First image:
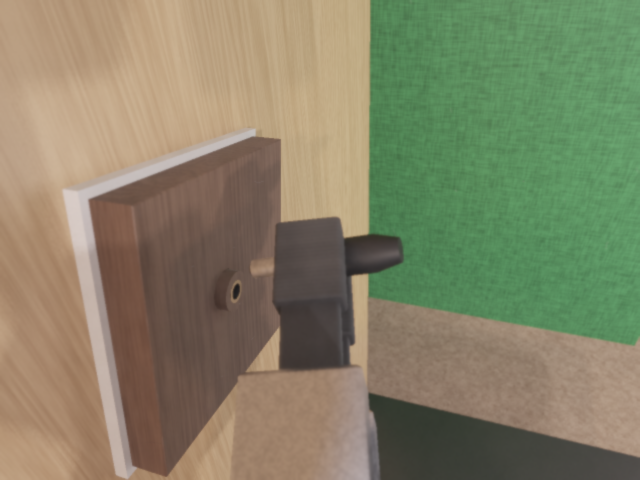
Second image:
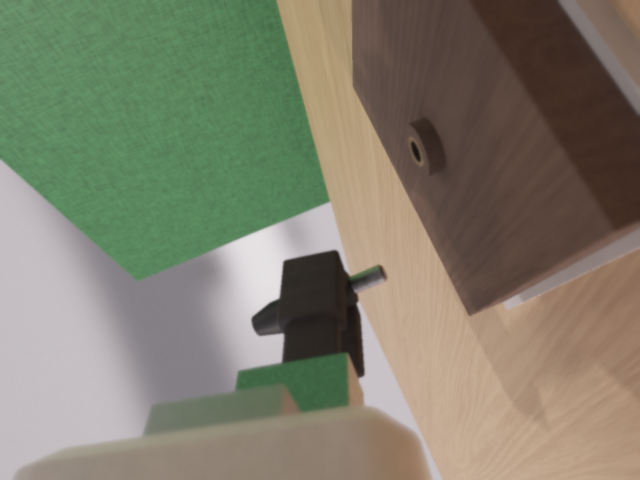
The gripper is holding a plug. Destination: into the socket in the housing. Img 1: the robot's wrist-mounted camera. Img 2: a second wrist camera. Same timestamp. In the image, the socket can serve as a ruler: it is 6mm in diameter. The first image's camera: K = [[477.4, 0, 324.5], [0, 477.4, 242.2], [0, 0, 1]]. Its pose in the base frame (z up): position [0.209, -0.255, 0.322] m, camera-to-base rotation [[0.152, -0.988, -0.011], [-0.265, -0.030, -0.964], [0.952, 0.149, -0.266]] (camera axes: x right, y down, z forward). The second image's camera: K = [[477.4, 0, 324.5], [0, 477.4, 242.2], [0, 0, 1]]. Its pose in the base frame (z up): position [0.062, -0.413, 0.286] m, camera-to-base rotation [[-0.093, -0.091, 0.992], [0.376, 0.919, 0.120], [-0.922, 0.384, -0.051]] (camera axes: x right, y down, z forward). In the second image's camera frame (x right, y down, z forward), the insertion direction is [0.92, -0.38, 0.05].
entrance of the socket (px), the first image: (236, 291)
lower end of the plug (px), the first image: (252, 269)
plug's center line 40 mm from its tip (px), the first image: (387, 251)
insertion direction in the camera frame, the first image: [-0.95, -0.15, 0.27]
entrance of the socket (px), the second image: (415, 151)
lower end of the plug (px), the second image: (384, 271)
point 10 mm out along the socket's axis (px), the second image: (380, 165)
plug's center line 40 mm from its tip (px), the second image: (266, 321)
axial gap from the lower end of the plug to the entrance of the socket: 17 mm
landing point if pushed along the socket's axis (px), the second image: (439, 248)
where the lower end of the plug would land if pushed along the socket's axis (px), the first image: (199, 259)

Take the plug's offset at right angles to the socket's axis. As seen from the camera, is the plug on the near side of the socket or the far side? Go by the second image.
far

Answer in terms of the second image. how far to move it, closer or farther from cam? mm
closer, 15 mm

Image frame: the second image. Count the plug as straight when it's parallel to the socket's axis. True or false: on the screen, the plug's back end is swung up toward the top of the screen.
False

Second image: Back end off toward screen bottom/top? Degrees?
Toward screen bottom, 2°

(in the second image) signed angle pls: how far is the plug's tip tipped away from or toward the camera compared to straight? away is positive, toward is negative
-17°
